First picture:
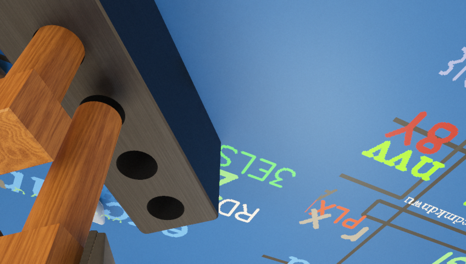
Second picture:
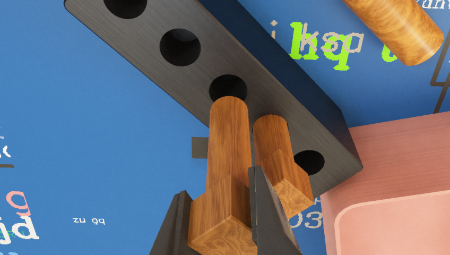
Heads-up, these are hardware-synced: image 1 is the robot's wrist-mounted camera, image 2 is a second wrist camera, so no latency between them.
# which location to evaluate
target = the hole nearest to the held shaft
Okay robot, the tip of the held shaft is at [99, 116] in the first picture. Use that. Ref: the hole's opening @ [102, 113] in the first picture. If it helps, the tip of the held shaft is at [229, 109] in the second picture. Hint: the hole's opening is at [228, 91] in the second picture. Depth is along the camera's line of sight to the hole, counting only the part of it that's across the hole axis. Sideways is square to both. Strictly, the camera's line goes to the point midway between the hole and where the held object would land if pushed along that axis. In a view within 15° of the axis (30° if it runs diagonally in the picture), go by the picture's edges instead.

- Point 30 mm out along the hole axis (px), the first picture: [82, 167]
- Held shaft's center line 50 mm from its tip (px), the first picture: [59, 225]
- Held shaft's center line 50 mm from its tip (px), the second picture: [229, 185]
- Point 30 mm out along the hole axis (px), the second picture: [228, 129]
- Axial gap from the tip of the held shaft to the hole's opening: 7.9 mm
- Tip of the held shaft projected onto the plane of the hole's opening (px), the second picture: [229, 100]
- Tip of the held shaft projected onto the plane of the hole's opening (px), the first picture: [104, 103]

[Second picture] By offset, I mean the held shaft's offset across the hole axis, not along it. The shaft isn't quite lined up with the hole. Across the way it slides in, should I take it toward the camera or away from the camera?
toward

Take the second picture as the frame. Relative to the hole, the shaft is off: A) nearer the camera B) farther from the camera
B
